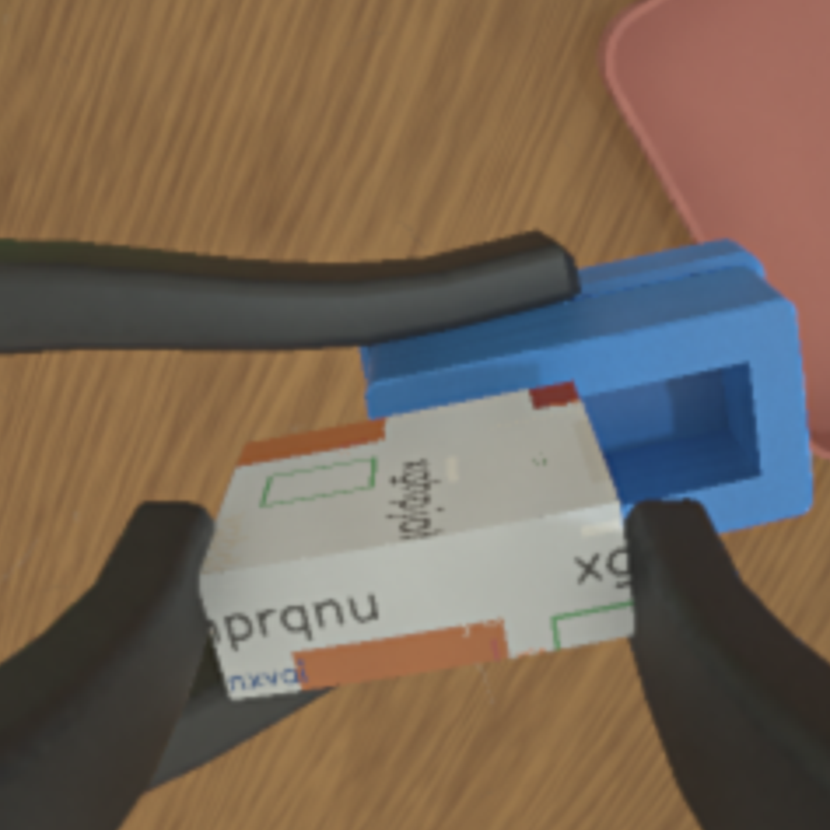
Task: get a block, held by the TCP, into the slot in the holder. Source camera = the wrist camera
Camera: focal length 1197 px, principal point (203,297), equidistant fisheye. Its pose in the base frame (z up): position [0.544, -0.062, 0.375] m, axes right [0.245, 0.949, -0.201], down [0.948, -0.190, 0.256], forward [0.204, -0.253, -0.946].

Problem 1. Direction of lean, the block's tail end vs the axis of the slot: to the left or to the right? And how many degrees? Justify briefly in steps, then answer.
Leading end at (419,467)
30 mm back along its center line: (418,591)
If it were straight, that would be at (418,589)
The difference has a component of 0.2 px to the left
At about 10.69 px/mm, that's 0.2 / 10.69 = 0.0 mm
Its tail end leans asin(0.0 / 30) = 0° that way
So: 0°

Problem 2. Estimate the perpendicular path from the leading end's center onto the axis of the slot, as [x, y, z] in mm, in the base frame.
[5.4, 21.6, -0.7]

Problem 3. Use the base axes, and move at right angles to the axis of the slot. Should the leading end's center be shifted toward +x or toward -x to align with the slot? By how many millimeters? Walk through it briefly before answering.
Move to the right ≈ 21.5 mm, along [-0.01, 1.00, -0.03]
Move away from the viewer ≈ 5.7 mm, along [1.00, 0.01, 0.00]
x: 21.5 × -0.01 + 5.7 × 1.0 = 5.5 mm
So: +x, 5.5 mm

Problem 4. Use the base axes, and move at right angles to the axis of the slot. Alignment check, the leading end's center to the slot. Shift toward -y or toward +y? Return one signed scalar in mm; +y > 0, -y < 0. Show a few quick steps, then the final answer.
Move to the right ≈ 21.5 mm, along [-0.01, 1.00, -0.03]
Move away from the viewer ≈ 5.7 mm, along [1.00, 0.01, 0.00]
y: 21.5 × 1.0 + 5.7 × 0.01 = 21.6 mm
So: 21.6

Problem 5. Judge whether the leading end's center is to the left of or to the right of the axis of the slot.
Left

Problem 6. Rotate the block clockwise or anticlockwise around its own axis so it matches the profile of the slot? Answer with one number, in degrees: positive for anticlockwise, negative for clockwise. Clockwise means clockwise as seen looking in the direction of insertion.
0

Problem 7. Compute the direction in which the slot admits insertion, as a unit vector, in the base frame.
[0.00, -0.03, -1.00]

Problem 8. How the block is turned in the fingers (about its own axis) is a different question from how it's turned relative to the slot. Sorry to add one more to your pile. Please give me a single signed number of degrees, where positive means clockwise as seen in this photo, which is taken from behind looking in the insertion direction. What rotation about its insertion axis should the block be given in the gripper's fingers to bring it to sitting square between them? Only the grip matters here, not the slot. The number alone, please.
11

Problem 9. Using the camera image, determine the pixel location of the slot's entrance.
(599,453)

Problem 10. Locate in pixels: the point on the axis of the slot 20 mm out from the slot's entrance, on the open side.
(625,522)

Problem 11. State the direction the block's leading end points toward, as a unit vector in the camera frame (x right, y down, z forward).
[0.17, -0.25, 0.95]

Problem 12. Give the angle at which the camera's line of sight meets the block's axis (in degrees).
23°

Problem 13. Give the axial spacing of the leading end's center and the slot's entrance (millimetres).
6.8 mm

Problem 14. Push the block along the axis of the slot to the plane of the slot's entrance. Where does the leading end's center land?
(419,446)
